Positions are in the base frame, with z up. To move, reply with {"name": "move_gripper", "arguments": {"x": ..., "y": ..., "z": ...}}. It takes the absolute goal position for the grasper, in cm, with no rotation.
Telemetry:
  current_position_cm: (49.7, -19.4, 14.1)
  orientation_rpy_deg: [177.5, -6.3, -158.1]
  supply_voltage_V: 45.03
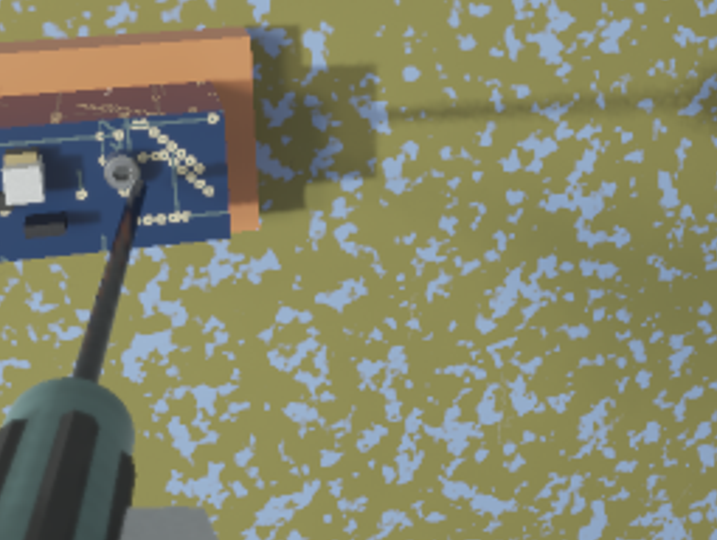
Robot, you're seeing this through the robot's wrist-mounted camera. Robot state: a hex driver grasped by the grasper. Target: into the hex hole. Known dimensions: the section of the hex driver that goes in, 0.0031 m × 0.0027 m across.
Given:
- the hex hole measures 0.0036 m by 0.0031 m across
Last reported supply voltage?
45.03 V
